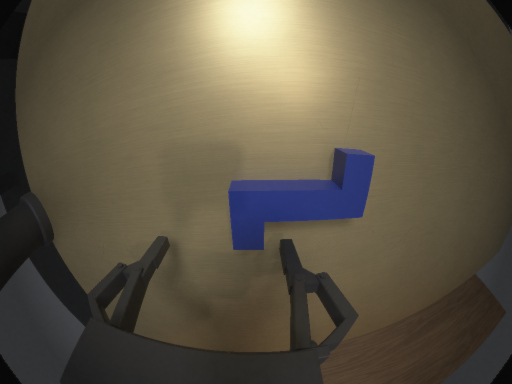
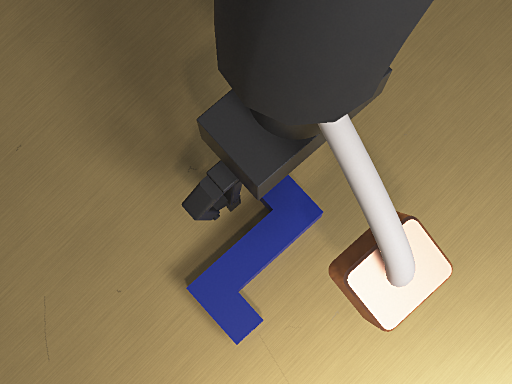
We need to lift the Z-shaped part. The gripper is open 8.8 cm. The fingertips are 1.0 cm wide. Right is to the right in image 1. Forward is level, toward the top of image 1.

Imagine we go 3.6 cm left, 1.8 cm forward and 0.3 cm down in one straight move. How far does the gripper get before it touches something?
About 1.5 cm
